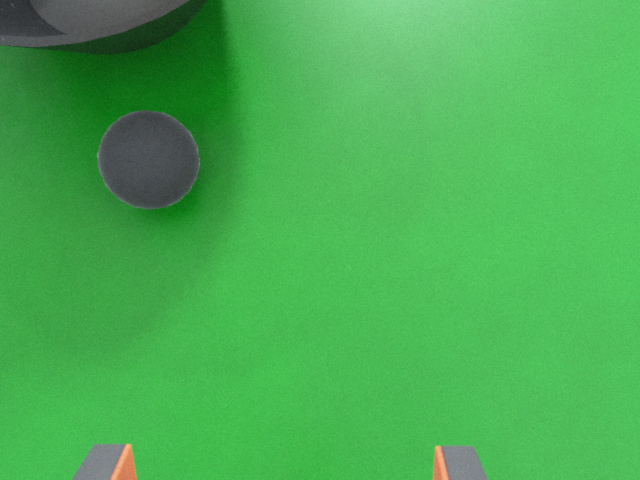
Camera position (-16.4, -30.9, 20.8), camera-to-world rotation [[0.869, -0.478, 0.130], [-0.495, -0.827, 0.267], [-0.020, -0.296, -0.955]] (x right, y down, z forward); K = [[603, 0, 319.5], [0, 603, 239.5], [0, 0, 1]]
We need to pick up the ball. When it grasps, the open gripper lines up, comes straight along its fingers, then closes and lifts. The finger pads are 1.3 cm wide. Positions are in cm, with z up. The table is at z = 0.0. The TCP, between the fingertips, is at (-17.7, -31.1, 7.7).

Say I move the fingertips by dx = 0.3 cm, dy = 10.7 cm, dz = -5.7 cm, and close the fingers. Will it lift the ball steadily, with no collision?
Yes.
